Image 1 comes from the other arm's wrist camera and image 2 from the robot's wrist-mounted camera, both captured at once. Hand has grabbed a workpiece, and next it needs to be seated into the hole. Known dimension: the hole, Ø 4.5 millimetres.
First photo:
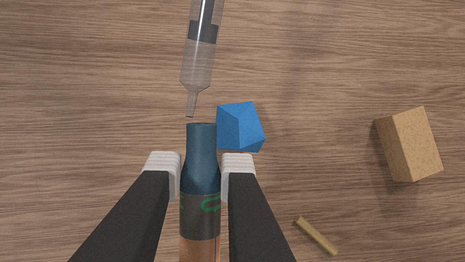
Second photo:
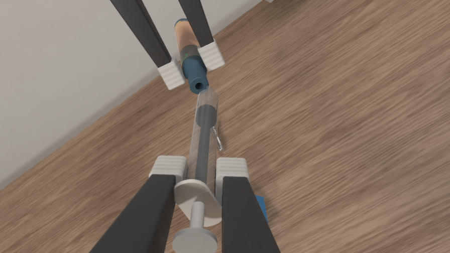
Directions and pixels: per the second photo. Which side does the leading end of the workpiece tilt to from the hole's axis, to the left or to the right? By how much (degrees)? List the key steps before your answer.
Leading end at (209, 87)
50 mm back along its center line: (204, 142)
If it were straight, that would be at (227, 147)
The difference has a component of 21.0 px to the left
At about 2.36 px/mm, that's 21.0 / 2.36 = 8.9 mm
Its tail end leans asin(8.9 / 50) = 10° that way, so its leading end points to the right
Final answer: Right, 10 degrees

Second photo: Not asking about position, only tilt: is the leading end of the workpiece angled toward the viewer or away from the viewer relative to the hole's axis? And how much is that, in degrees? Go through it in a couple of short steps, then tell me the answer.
If it were straight, the workpiece would be seen about 32° from end-on
It's seen about 27° from end-on
Its tail end leans 32 - 27 = 5° toward the viewer, so its leading end points away from the viewer
Final answer: Away, 5 degrees

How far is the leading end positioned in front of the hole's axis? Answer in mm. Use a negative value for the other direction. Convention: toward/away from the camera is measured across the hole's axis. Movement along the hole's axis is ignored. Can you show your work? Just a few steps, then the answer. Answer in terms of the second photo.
The second photo: leading end at (209, 87), hole at (199, 86)
The first photo: leading end at (189, 116), hole at (201, 123)
Let g be the gap along the axis, d the offset away from the second photo's camera, and s the offset to the right in the second photo
s ≈ 5.0 mm
In the second photo it looks 2.1 mm out along the axis: 0.52 g + 0.86 d - 0.02 s = 2.1
In the first photo it looks 2.3 mm out along the axis: 1.0 g + 0.07 d + 0.02 s = 2.3
Solving: g = 2.1 mm, d = 1.3 mm
Final answer: -1.3

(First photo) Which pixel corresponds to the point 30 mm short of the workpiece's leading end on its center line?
(203, 31)

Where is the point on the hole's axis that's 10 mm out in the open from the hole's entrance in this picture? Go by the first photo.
(202, 94)

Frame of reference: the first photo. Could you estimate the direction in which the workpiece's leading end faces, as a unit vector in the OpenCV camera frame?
[-0.19, 0.96, 0.22]

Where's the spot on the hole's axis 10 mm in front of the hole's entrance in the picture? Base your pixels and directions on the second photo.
(201, 95)

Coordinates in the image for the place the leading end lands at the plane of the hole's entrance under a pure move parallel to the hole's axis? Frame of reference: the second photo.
(208, 85)

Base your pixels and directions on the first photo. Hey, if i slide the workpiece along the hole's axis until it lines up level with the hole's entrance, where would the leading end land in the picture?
(189, 122)

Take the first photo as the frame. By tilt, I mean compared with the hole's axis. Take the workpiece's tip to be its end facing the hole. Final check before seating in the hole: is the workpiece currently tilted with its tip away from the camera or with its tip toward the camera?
It is tilted with its tip 8° away from the camera.
